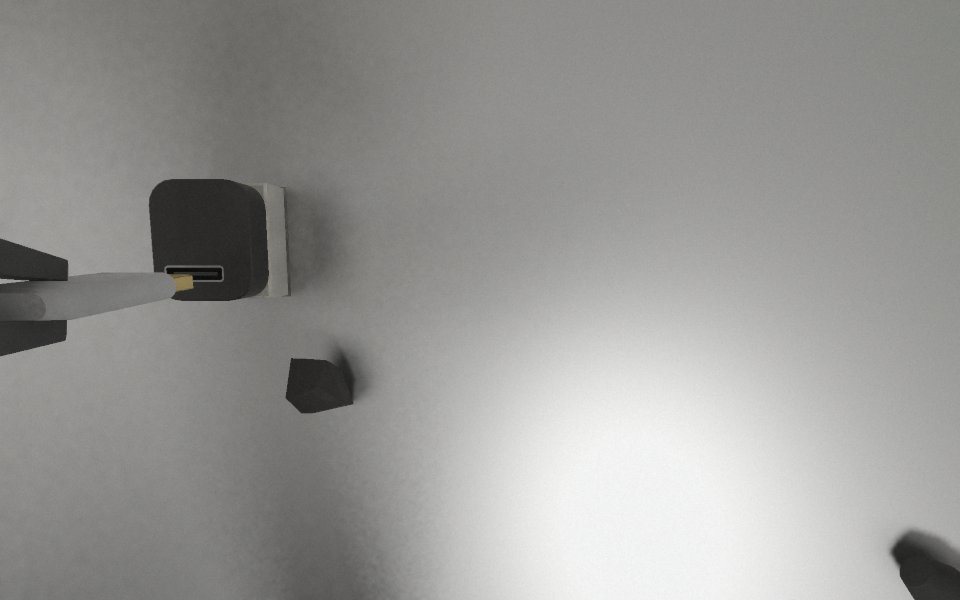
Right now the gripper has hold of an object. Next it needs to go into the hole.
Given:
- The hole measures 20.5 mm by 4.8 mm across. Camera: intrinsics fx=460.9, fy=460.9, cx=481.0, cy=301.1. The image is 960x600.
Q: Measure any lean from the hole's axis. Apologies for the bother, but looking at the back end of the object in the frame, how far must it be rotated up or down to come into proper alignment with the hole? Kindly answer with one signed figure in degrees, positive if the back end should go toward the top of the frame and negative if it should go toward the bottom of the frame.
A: +3°
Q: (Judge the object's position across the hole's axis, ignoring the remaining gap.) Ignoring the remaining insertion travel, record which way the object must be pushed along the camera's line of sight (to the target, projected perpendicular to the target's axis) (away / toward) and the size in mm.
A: Away, 2.6 mm
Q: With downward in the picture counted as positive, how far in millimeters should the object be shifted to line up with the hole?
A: -1.7 mm
